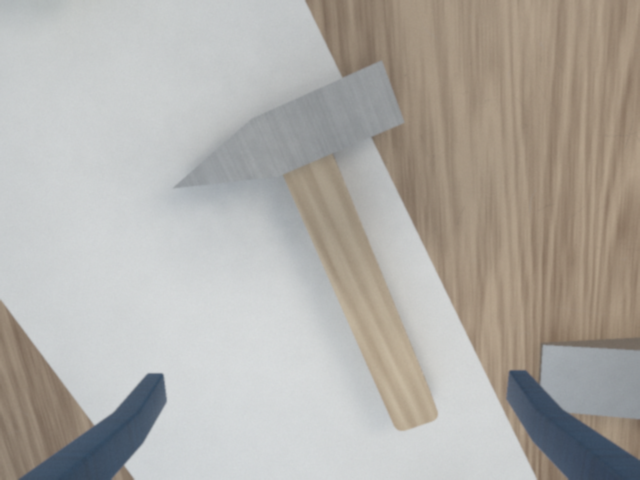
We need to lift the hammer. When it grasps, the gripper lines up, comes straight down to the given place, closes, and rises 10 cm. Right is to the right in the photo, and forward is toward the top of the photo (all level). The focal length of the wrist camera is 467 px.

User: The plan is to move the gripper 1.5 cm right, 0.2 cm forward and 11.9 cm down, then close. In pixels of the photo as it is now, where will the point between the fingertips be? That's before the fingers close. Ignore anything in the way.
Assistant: (360, 263)

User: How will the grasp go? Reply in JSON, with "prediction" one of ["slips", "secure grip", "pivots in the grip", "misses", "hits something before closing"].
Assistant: {"prediction": "pivots in the grip"}

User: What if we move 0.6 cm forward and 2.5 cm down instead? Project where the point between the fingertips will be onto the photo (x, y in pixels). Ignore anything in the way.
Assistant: (334, 334)

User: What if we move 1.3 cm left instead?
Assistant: (292, 386)

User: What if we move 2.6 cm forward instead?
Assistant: (335, 311)

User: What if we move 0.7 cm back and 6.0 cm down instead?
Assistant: (333, 323)

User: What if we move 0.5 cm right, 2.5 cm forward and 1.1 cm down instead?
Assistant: (350, 298)

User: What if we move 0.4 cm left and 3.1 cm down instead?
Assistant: (322, 340)

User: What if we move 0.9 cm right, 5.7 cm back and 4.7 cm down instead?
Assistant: (352, 439)
